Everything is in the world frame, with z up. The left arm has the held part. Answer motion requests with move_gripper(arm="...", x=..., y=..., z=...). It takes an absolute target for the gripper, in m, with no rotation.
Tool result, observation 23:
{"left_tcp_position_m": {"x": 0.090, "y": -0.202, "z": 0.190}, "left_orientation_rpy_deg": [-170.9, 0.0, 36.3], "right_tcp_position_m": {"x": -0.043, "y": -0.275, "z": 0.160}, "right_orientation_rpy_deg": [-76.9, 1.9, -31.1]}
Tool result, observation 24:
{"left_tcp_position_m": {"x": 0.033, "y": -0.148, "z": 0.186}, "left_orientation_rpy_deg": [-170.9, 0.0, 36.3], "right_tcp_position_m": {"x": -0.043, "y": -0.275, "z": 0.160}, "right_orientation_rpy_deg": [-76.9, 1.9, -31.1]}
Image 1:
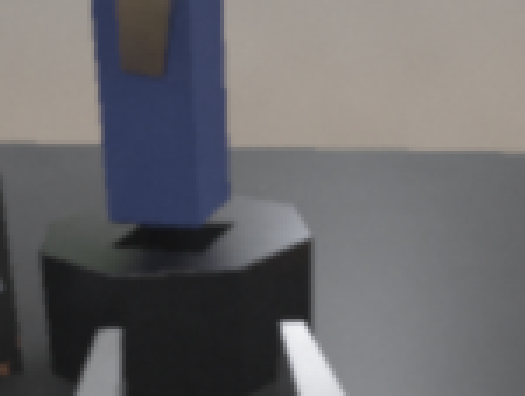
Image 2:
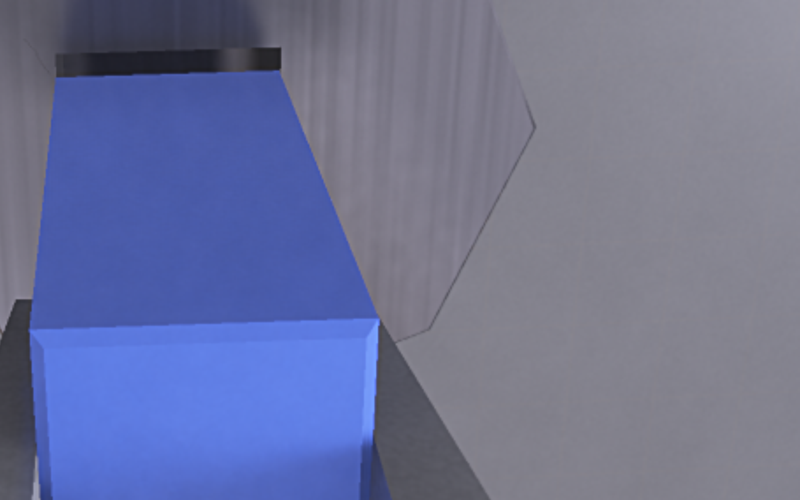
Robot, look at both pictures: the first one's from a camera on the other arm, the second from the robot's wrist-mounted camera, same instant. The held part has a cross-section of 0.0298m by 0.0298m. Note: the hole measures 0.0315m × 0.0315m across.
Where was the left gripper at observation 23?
{"x": 0.090, "y": -0.202, "z": 0.190}
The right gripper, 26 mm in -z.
move_gripper(arm="right", x=-0.043, y=-0.275, z=0.134)
